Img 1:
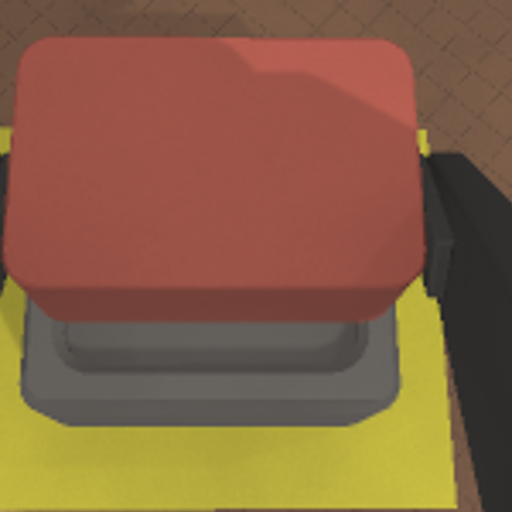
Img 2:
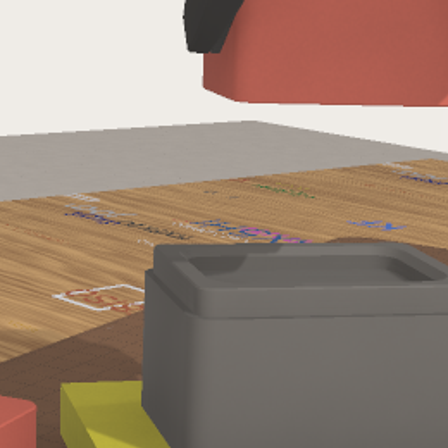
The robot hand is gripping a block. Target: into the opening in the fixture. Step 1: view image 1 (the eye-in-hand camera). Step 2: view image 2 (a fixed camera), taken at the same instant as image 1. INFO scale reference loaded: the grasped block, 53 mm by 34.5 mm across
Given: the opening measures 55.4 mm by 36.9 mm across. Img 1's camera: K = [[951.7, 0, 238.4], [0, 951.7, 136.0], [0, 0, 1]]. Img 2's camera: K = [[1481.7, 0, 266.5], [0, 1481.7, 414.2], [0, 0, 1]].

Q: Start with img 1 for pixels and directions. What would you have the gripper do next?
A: It's lined up and straight, so guide it straight in.

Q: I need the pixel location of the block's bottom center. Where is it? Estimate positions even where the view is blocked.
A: (215, 209)

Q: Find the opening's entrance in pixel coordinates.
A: (211, 264)

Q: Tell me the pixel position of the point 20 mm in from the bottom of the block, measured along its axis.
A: (215, 166)

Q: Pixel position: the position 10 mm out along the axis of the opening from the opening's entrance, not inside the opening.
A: (211, 252)

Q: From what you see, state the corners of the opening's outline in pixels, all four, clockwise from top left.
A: (71, 173), (351, 173), (360, 362), (60, 363)

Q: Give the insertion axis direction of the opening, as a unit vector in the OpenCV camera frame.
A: [-0.02, 0.35, 0.93]

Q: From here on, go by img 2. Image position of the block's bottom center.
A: (326, 97)

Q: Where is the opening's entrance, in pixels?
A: (311, 263)

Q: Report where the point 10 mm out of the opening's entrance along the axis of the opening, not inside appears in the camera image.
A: (314, 222)

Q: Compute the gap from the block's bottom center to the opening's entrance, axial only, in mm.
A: 39.7 mm

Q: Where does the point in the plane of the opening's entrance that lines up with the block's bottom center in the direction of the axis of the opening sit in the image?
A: (315, 263)

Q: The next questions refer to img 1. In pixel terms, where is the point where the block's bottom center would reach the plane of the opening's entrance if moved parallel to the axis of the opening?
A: (215, 267)
